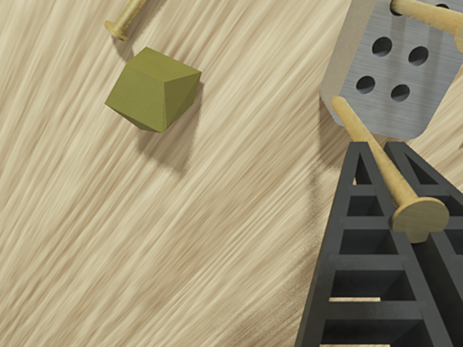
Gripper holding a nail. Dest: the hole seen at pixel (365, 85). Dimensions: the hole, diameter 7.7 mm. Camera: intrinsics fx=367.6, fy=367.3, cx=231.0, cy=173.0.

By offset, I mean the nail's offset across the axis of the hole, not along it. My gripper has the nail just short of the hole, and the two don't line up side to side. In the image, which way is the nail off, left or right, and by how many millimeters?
Left, 14.5 mm

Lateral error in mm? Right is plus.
-14.5 mm

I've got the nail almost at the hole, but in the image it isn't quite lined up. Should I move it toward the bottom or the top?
top

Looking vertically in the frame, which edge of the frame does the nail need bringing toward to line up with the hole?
The top edge
